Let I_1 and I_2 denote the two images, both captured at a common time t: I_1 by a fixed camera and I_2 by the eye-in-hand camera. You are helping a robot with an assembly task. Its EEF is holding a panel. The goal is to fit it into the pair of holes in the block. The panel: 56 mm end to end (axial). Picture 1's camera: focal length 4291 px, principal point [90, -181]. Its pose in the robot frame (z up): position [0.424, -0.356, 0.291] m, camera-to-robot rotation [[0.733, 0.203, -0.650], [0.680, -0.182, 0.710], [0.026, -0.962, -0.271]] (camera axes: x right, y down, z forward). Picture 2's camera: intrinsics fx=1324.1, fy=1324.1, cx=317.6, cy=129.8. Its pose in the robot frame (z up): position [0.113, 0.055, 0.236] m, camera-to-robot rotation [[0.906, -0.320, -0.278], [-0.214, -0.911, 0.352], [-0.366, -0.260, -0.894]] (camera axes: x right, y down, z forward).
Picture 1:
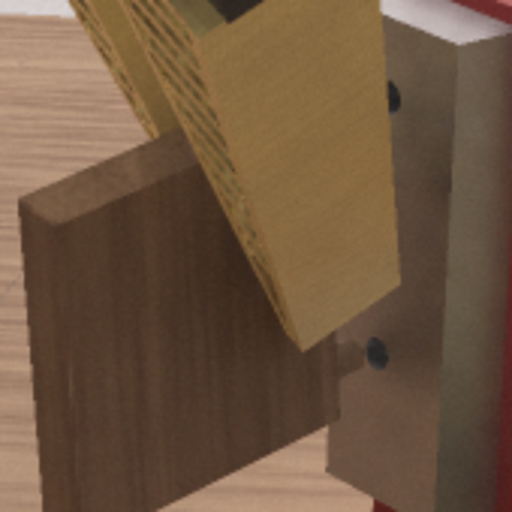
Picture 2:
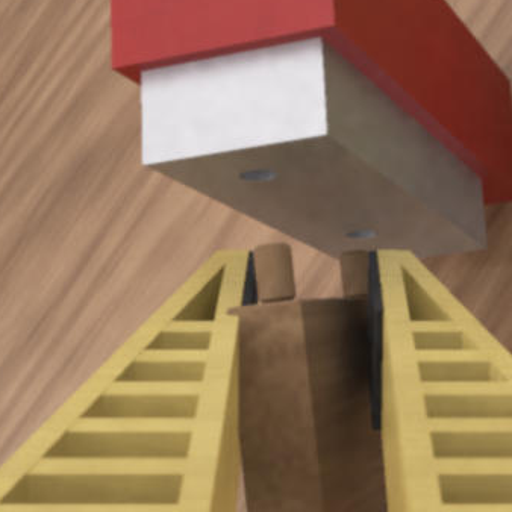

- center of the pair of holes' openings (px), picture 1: [382, 226]
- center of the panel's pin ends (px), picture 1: [351, 234]
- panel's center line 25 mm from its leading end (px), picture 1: [219, 296]
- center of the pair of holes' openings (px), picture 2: [315, 207]
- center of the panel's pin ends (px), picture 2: [316, 248]
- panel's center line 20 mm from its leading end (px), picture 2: [332, 389]
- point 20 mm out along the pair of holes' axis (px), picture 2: [322, 346]
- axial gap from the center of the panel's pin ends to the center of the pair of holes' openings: 6 mm
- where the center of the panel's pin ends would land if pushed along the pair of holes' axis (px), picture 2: [314, 207]
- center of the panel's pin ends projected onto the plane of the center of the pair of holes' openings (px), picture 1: [382, 226]
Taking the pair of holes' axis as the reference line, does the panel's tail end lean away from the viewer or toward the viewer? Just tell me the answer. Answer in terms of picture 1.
away
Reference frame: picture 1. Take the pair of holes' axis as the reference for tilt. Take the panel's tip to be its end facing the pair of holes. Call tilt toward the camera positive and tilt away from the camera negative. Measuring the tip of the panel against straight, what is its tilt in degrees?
+4°
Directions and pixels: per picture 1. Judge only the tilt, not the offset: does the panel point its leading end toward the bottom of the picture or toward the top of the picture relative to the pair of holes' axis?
up
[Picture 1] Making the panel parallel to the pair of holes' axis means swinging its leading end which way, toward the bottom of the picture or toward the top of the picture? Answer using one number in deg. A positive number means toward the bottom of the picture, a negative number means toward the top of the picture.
9
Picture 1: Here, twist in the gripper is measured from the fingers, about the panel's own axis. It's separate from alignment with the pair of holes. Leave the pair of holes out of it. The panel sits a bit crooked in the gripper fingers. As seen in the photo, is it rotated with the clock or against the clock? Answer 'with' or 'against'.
against
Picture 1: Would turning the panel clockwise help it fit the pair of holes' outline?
No.
